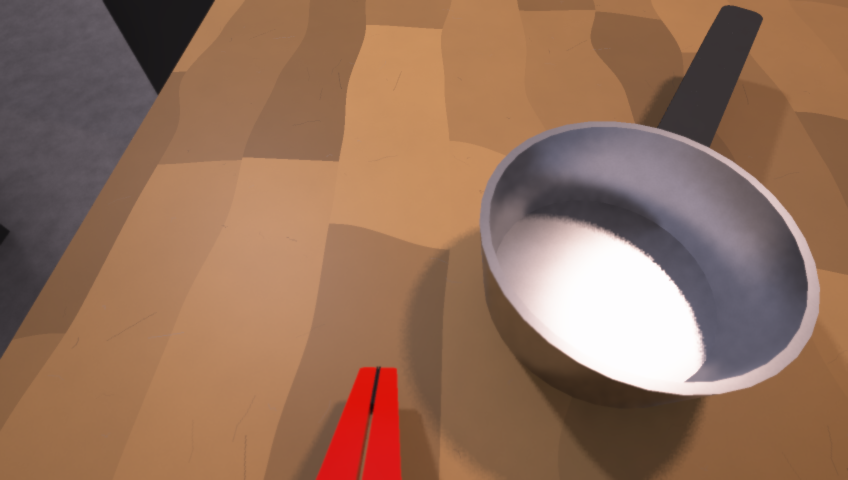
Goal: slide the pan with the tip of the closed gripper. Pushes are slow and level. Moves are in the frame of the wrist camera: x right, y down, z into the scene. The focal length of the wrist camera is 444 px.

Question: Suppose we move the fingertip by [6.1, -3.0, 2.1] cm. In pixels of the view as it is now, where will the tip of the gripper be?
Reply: [534, 283]

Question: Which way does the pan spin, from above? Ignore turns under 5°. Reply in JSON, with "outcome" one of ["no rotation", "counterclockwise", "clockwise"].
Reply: {"outcome": "no rotation"}
